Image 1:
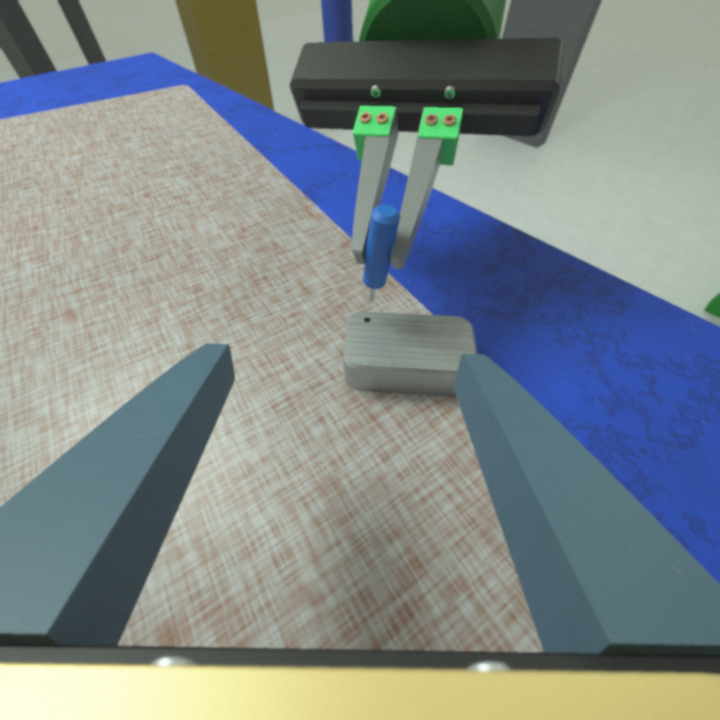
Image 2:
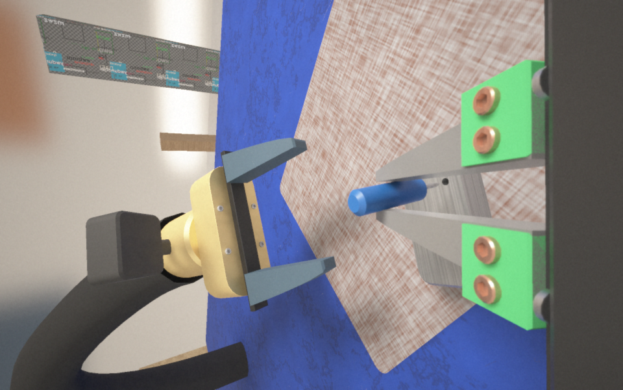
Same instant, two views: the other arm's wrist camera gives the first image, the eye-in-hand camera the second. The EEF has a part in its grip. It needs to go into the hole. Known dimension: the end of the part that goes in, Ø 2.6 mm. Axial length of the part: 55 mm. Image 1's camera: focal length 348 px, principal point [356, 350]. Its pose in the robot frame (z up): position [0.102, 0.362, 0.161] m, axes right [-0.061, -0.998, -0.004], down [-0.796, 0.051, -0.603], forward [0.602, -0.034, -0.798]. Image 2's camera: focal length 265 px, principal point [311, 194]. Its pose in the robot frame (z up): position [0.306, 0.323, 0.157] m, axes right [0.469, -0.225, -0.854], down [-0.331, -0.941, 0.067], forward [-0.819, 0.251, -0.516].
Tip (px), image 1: [370, 303]
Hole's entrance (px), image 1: [367, 319]
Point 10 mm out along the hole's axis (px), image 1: [367, 306]
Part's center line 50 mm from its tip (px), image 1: [384, 222]
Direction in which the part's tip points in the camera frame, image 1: [-0.08, 0.54, 0.84]
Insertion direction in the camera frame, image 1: [0.00, 0.60, 0.80]
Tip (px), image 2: [439, 183]
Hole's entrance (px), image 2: [445, 181]
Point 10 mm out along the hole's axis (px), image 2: [433, 182]
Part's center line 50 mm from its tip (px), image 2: [363, 201]
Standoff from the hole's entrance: 9 mm
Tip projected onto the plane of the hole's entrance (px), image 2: [450, 182]
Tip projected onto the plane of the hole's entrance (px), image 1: [369, 316]
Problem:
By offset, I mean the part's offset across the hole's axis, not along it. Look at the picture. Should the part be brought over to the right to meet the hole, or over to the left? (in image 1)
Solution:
left
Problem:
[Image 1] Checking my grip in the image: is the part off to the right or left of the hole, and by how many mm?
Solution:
Right, 1 mm
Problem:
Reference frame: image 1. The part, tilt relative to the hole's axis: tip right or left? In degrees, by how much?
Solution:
Left, 5 degrees
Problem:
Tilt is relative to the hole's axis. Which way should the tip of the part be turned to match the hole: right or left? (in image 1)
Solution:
Right
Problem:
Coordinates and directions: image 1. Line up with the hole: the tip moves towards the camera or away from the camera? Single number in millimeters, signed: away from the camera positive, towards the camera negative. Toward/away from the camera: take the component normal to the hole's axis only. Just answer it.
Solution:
-3
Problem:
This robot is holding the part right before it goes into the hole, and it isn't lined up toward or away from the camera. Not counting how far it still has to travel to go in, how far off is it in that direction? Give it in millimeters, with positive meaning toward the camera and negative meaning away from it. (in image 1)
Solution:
-3 mm
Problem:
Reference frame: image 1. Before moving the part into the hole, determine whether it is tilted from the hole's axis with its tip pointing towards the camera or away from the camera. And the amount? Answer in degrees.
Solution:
Away, 4 degrees
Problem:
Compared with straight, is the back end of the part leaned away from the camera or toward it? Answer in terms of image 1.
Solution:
Toward the camera
